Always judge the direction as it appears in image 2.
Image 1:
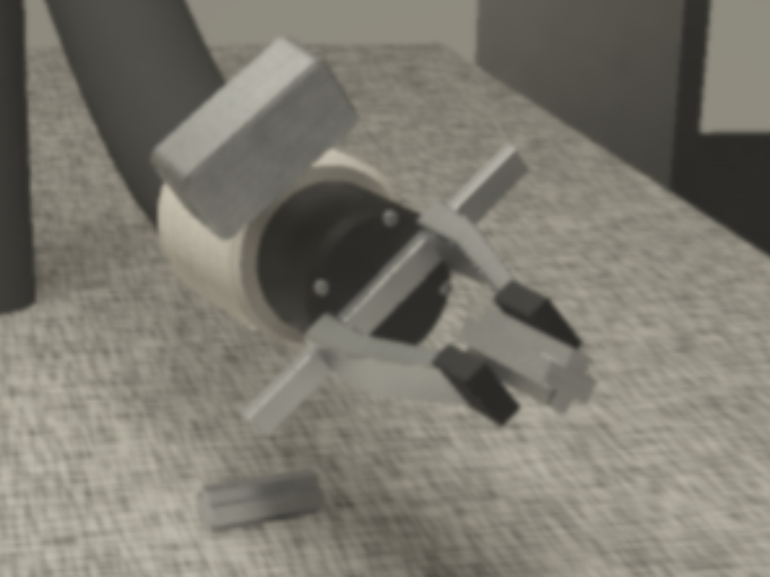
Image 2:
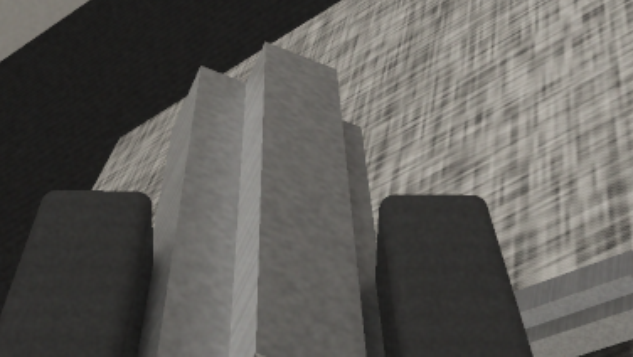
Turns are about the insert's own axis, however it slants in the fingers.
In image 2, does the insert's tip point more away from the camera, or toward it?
Away

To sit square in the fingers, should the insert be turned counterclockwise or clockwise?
Counterclockwise
